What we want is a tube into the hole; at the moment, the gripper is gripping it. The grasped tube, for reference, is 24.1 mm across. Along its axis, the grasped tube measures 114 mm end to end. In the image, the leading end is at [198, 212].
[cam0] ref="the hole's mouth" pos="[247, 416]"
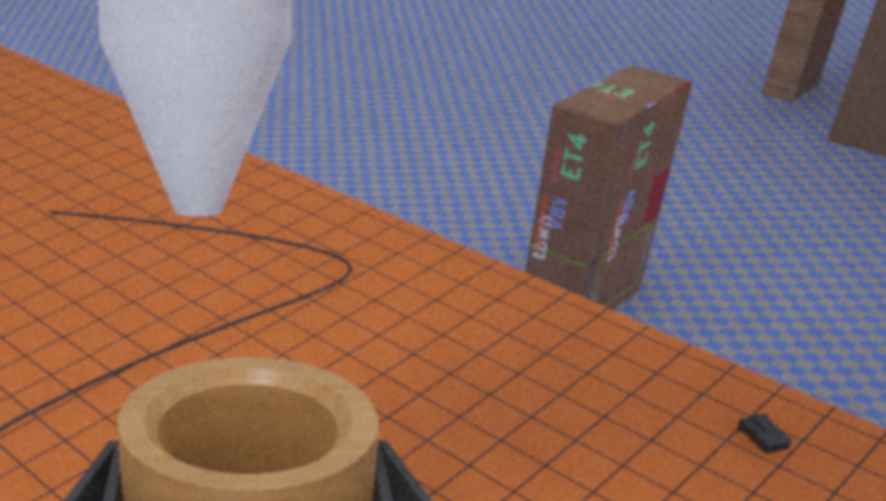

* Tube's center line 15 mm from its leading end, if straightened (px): [195, 98]
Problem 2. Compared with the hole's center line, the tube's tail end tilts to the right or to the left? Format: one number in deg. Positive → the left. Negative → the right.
0
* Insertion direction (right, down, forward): [0.00, 0.87, 0.49]
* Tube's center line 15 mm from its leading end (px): [196, 95]
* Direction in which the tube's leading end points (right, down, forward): [0.00, 0.95, 0.32]
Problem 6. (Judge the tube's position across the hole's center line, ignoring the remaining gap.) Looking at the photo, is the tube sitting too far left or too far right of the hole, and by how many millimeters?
Too far left, 6.6 mm
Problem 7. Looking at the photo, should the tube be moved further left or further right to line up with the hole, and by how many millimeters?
Further right, 6.6 mm
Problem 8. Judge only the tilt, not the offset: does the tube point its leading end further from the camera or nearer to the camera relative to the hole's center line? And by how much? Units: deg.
11° nearer
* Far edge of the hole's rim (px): [245, 373]
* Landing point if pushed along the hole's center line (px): [203, 417]
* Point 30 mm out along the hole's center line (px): [247, 224]
